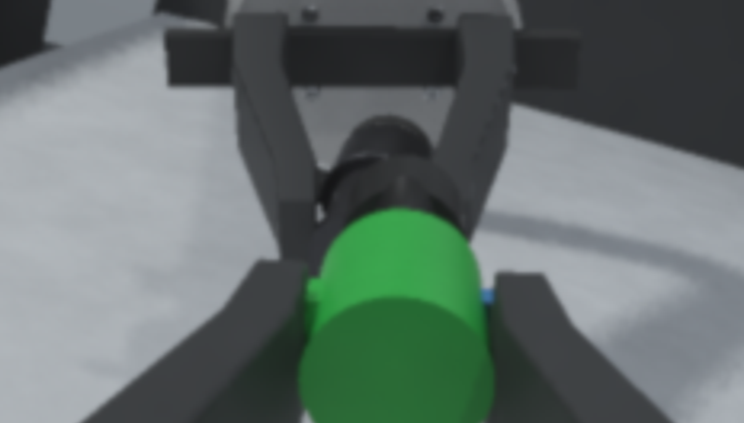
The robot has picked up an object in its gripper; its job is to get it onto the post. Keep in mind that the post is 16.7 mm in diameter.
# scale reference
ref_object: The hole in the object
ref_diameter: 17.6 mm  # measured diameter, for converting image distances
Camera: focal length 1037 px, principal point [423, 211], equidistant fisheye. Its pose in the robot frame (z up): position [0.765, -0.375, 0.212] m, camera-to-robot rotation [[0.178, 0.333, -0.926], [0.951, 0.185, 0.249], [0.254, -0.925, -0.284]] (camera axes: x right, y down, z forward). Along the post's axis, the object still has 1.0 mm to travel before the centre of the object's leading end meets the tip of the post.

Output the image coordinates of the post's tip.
[349, 257]
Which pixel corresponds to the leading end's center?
[405, 208]
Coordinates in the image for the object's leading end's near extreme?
[423, 157]
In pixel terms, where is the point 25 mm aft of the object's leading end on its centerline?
[402, 259]
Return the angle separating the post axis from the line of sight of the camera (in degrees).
24
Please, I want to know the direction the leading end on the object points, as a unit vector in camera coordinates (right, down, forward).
[0.00, -0.34, 0.94]
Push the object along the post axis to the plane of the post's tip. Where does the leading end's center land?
[405, 206]
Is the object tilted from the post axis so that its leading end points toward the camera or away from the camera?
Away
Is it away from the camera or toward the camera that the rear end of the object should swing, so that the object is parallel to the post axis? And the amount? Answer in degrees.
2° away
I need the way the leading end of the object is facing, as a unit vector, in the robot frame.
[-0.98, 0.17, 0.04]
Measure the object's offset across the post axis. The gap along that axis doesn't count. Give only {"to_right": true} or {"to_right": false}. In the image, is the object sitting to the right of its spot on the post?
{"to_right": true}
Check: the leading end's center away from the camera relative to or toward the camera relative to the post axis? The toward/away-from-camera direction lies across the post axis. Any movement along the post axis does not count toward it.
Toward
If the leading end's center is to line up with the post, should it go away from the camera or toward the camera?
Away
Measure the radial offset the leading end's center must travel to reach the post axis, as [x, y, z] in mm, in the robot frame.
[-2.9, -7.6, -13.2]
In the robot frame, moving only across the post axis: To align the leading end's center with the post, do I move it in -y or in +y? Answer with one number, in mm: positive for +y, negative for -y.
-8
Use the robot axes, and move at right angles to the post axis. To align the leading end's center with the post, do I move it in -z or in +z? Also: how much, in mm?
13 mm -z
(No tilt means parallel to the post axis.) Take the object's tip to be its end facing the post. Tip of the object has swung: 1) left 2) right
1
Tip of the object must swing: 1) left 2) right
2
